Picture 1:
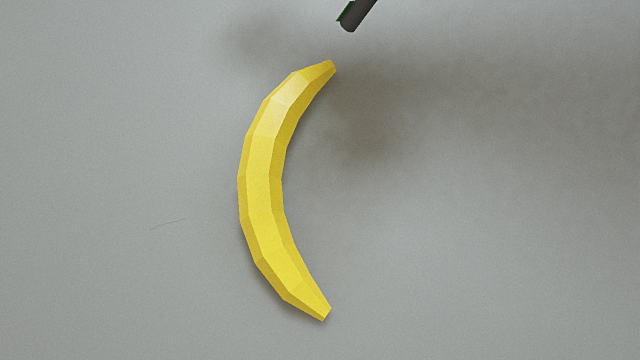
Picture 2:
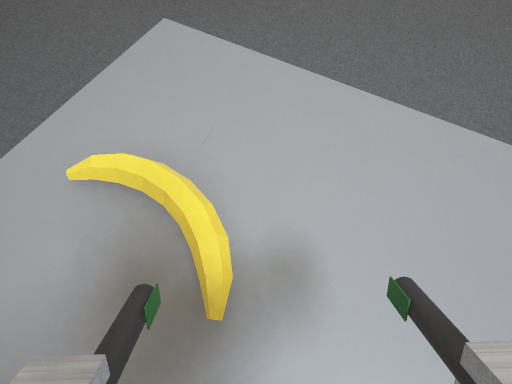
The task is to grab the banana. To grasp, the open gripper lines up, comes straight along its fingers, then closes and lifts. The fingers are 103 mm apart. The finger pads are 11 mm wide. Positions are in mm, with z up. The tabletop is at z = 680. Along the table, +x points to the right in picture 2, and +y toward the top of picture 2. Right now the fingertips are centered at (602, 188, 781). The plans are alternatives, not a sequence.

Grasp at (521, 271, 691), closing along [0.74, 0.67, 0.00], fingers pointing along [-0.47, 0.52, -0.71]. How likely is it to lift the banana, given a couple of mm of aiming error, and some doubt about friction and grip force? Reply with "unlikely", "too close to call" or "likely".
likely

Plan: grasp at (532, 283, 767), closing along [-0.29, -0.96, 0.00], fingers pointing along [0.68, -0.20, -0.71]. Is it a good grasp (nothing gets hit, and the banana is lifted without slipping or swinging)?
No.

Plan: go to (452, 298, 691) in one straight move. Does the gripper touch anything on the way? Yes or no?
Yes

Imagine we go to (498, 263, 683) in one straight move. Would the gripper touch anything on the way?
Yes.

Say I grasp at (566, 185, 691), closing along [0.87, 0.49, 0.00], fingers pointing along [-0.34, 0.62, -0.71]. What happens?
It slips out of the fingers as they lift.

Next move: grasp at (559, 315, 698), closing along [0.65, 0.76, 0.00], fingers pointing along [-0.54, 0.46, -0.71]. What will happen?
A finger hits the banana on the way in.

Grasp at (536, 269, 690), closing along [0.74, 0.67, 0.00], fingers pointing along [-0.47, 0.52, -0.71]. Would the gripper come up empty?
No

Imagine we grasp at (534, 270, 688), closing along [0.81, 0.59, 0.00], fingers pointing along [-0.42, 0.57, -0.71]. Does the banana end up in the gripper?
Yes.

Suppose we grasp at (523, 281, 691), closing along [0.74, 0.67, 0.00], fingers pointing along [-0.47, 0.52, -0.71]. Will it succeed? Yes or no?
Yes

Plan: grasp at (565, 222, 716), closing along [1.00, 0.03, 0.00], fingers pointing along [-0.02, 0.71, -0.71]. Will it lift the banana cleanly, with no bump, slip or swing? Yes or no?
No
